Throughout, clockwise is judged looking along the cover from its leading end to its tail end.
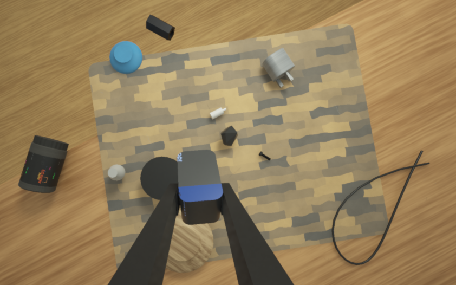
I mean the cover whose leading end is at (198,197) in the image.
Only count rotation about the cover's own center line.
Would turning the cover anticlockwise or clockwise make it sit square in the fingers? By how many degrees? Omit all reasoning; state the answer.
Anticlockwise, 5°
